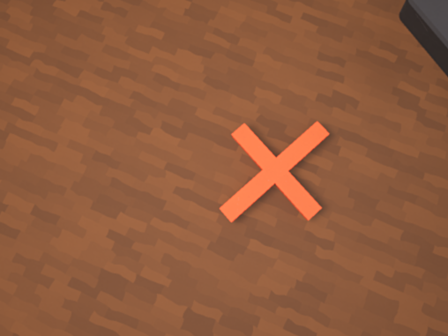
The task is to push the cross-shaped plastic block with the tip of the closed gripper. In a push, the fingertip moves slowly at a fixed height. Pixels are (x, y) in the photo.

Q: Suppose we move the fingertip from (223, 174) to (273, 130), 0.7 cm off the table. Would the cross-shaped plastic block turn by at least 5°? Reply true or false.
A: true
